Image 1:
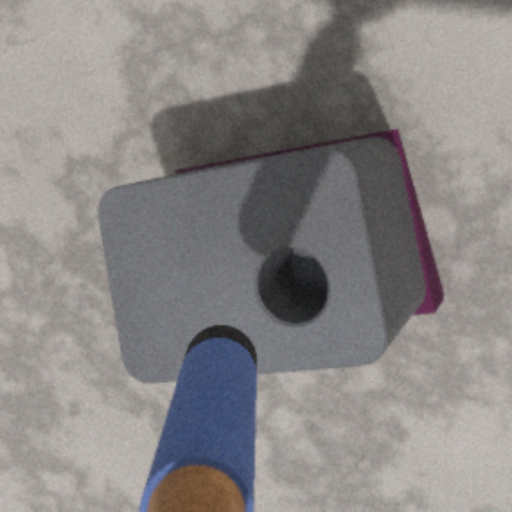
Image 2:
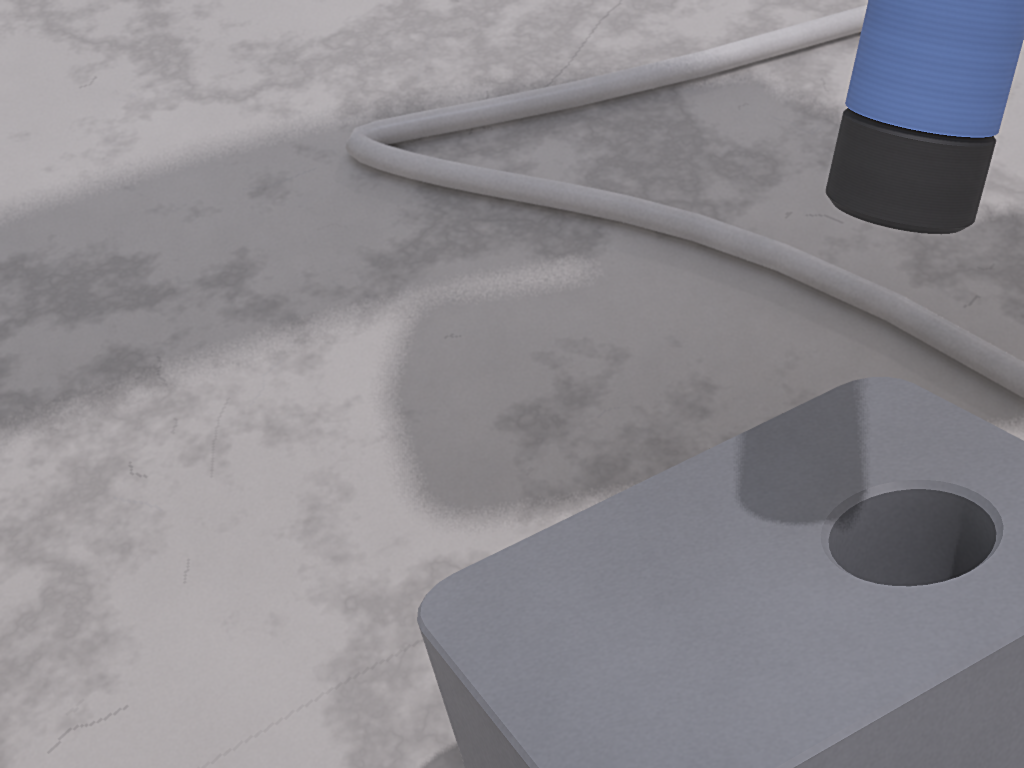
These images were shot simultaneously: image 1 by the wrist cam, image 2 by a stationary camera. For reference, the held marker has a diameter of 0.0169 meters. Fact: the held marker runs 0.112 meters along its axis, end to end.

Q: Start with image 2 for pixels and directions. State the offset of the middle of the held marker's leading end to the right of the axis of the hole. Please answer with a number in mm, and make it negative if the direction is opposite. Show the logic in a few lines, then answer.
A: Leading end at (897, 213), hole at (910, 530)
Gap along the axis ≈ 48.8 mm
Pushed straight in, it lands at (934, 554)
Its miss has a component of 20.8 px right
Scale that way ≈ 7.87 px/mm
Offset = 20.8 / 7.87 = 2.6 mm
=> 2.6
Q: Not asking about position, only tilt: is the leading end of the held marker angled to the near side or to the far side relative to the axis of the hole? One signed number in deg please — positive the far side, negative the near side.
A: -10
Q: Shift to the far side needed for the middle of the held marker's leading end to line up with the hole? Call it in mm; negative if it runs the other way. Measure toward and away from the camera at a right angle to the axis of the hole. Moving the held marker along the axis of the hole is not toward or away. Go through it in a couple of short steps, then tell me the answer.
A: Image 2: leading end at (897, 213), hole at (910, 530)
Image 1: leading end at (221, 360), hole at (291, 286)
Let g be the gap along the axis, d the offset away from image 2's camera, and s the offset to the right in image 2
s ≈ 2.6 mm
In image 2 it looks 35.9 mm out along the axis: 0.8 g + 0.59 d = 35.9
In image 1 it looks 22.9 mm out along the axis: 0.4 g - 0.8 d - 0.45 s = 22.9
Solving: g = 49.0 mm, d = -5.6 mm
=> 5.6
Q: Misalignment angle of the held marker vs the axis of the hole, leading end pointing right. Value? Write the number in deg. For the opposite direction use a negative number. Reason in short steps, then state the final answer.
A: Leading end at (897, 213)
20 mm back along its center line: (941, 37)
If it were straight, that would be at (879, 44)
The difference has a component of 63.1 px right
At about 9.66 px/mm, that's 63.1 / 9.66 = 6.5 mm
Its rear end leans asin(6.5 / 20) = 19° that way, so its leading end points left
=> -19
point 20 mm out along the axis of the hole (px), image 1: (266, 303)
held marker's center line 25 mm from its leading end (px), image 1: (214, 399)
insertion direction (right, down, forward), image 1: [0.36, 0.01, 0.93]
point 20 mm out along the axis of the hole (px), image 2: (895, 403)
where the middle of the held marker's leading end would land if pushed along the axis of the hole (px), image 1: (291, 307)
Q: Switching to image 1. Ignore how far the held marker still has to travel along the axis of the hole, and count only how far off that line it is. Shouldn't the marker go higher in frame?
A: Yes
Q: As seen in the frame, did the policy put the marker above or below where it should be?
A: Below
